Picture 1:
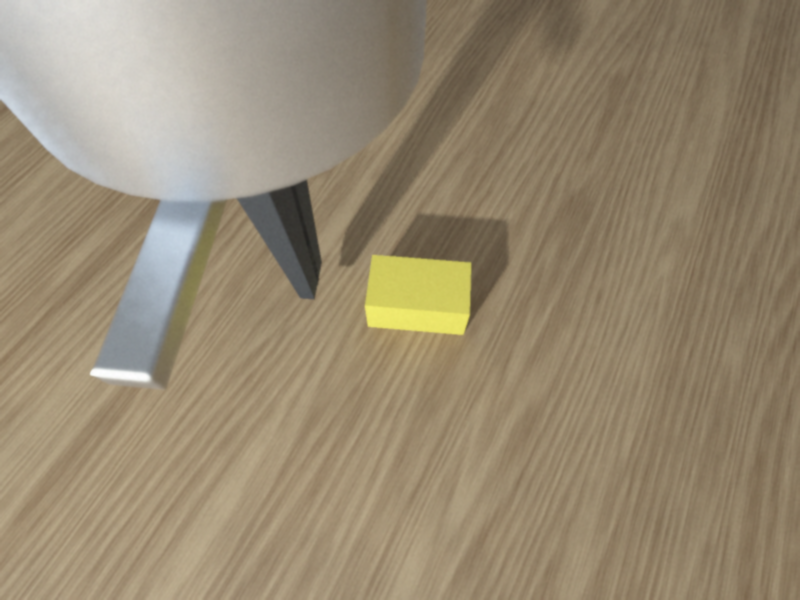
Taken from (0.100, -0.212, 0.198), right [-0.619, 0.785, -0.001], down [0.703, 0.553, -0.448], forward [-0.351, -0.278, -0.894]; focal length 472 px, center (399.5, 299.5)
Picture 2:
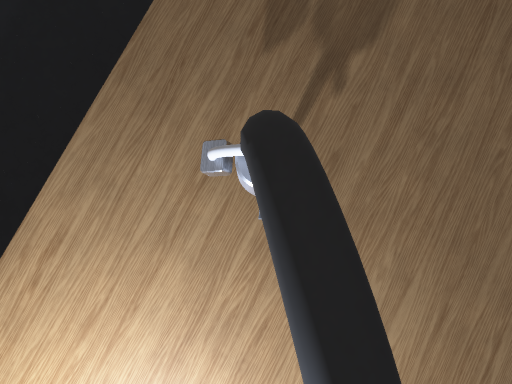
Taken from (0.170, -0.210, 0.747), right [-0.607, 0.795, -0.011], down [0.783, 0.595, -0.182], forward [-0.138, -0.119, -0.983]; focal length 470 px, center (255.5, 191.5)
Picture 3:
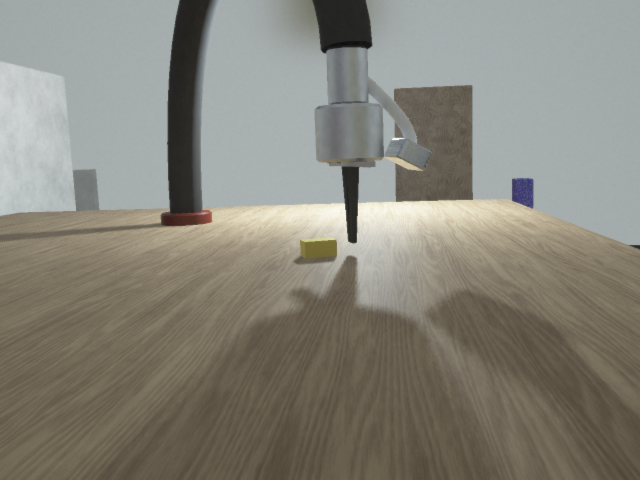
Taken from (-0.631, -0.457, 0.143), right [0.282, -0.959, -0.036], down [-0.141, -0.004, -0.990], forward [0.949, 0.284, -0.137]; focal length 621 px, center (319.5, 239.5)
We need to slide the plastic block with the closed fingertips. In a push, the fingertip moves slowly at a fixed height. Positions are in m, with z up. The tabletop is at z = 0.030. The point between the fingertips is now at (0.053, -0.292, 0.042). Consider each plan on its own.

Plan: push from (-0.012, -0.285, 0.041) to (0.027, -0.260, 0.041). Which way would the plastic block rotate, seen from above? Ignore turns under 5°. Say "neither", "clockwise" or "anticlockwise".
neither

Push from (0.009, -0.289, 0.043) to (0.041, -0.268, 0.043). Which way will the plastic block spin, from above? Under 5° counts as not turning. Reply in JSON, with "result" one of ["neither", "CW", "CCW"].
{"result": "CCW"}

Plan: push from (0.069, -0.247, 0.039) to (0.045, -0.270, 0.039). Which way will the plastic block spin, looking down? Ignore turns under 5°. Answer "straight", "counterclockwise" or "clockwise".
clockwise

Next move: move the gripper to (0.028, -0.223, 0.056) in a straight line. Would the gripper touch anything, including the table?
Yes.

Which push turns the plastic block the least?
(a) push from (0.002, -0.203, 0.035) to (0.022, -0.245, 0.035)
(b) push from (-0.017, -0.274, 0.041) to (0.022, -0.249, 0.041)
(a)

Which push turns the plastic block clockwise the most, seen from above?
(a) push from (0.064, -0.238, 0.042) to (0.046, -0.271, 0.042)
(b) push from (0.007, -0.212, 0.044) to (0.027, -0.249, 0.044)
(a)
